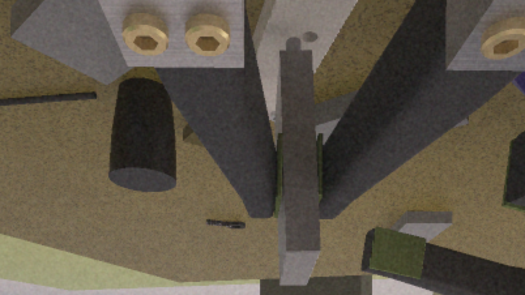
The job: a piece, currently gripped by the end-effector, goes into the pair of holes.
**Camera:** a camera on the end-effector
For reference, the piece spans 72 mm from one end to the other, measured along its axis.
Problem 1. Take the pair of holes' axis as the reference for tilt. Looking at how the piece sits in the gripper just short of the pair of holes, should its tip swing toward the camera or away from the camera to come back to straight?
Its tip should swing 7.0° toward the camera.
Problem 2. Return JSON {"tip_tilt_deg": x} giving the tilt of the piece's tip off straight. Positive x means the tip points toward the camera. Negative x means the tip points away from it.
{"tip_tilt_deg": -7.0}
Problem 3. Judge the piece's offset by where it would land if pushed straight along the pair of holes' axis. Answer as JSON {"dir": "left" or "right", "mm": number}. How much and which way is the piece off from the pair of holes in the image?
{"dir": "left", "mm": 2.6}
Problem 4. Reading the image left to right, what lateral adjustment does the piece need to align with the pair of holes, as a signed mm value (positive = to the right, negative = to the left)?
+2.6 mm
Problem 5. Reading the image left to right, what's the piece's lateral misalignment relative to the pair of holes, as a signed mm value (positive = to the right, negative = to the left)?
-2.6 mm
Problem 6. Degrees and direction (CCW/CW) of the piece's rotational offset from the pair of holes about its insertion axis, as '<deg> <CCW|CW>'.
12.7 CCW
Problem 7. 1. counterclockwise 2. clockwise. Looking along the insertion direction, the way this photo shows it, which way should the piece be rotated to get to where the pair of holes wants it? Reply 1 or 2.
2
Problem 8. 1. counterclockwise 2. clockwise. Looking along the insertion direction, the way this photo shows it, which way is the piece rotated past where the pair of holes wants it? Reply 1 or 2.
1
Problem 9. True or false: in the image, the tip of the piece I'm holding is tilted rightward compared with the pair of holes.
False
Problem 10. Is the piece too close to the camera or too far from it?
Too close
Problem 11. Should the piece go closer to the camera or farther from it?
Farther
